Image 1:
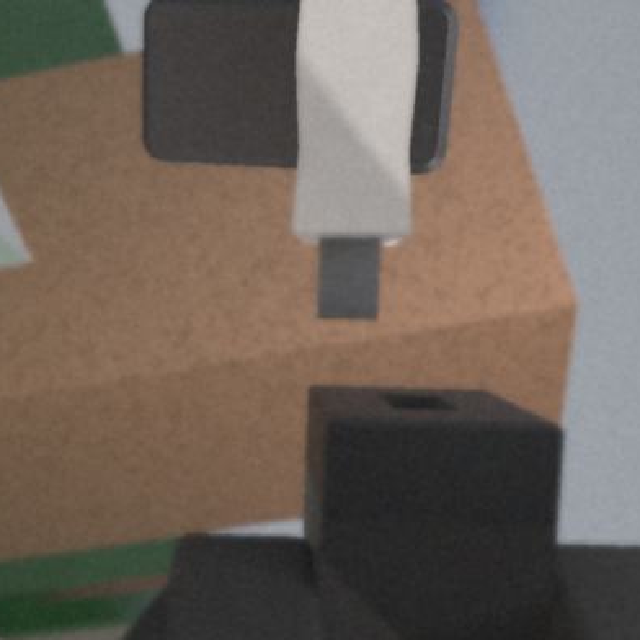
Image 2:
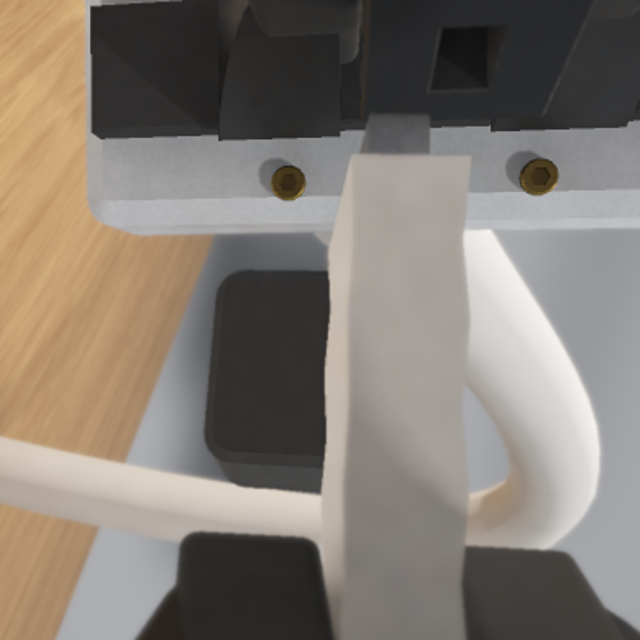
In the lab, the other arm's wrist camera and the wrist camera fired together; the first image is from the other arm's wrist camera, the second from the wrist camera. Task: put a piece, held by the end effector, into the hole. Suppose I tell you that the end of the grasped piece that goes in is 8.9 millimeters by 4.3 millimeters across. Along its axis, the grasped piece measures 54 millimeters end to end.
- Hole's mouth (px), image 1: (417, 401)
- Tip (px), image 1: (347, 317)
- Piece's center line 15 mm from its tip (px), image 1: (353, 110)
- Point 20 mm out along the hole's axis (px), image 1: (431, 129)
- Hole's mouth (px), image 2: (465, 61)
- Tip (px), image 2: (390, 138)
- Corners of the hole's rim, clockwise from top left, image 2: (441, 29), (508, 25), (487, 89), (429, 92)
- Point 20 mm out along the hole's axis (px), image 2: (467, 317)
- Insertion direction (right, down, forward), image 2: [0.05, -0.99, 0.17]
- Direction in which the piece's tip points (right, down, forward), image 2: [0.05, -0.99, 0.16]
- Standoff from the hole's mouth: 6.2 mm
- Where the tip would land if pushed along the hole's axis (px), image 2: (391, 63)
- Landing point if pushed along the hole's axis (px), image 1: (343, 398)
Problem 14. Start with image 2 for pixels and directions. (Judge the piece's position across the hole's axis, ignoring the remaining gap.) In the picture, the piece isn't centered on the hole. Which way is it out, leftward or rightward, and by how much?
Leftward, 5.5 mm
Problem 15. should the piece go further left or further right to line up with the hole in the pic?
further right
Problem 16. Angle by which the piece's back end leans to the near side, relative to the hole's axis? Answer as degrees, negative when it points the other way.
0
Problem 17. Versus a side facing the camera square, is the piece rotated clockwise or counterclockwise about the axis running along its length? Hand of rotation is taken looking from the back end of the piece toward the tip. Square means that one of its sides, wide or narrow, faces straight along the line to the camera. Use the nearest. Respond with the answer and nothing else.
Clockwise
